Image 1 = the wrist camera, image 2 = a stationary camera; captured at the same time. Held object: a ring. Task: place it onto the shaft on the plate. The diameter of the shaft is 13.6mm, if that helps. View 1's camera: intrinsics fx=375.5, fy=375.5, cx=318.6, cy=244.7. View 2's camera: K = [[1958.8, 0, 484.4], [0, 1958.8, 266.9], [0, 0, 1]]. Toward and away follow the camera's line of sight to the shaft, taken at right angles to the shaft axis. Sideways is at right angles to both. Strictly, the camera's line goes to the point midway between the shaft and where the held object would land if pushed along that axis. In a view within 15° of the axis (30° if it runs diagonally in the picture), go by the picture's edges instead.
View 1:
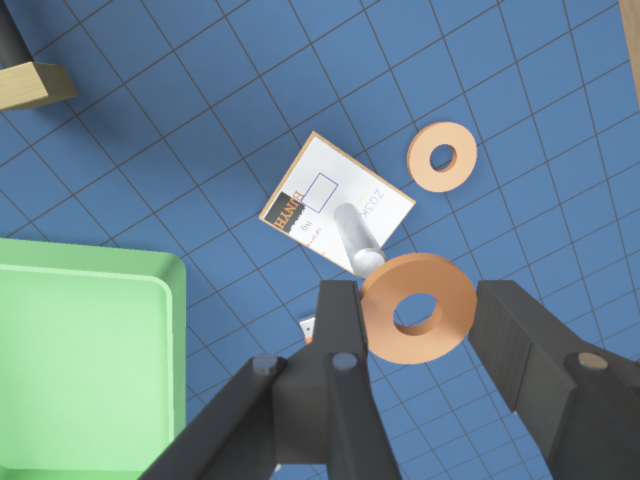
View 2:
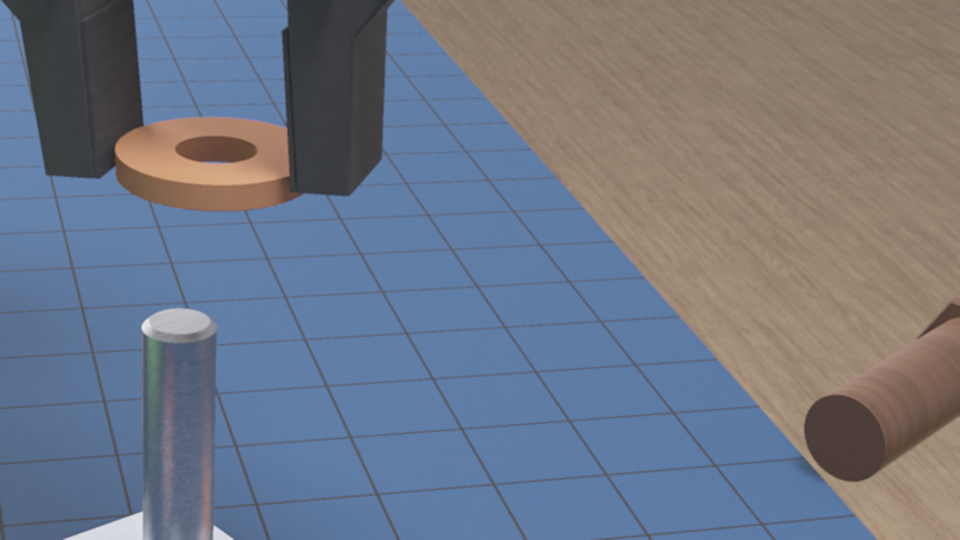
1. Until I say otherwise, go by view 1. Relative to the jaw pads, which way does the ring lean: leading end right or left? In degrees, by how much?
left, 5°
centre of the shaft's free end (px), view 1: (370, 265)
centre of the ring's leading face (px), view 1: (412, 305)
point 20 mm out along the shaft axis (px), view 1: (383, 292)
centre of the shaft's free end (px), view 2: (179, 321)
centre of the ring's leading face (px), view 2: (216, 175)
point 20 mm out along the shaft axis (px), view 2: (180, 219)
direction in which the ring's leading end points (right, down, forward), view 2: [-0.07, 0.92, 0.39]
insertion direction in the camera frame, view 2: [-0.07, 0.92, 0.39]
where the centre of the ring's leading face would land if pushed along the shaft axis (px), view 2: (214, 325)
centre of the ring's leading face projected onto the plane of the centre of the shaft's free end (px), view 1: (387, 264)
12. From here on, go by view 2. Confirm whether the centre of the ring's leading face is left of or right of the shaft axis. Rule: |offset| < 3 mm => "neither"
right
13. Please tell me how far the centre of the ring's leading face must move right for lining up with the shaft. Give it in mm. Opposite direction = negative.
-6.3
